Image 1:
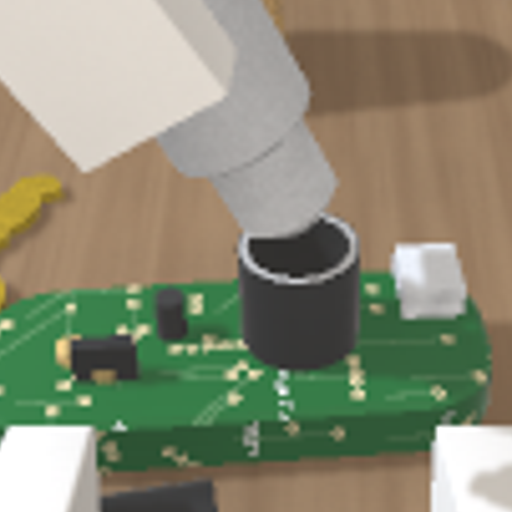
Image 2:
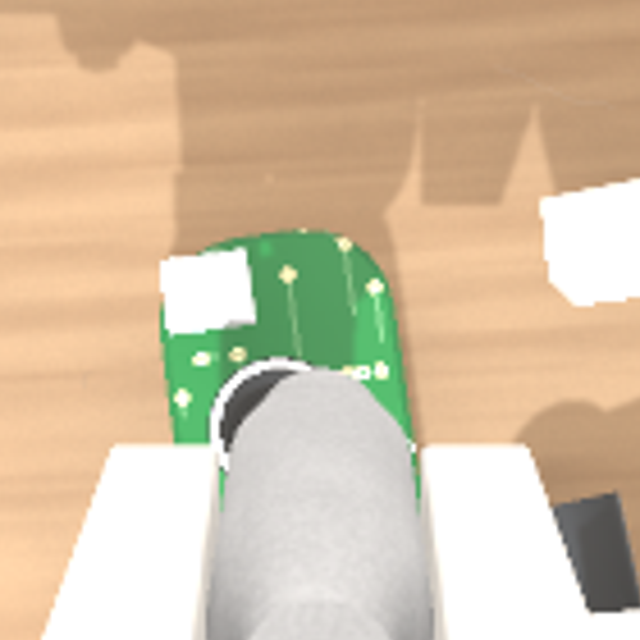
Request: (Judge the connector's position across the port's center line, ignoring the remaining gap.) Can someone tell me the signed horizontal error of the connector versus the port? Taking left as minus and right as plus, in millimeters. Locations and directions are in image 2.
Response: +4.6 mm

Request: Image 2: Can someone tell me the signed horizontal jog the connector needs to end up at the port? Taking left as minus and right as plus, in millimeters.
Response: -4.6 mm

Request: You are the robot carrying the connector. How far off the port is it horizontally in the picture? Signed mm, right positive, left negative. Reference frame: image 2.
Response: +4.6 mm

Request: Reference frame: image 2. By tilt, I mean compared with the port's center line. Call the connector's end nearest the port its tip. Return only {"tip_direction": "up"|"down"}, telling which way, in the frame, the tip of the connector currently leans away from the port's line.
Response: {"tip_direction": "up"}
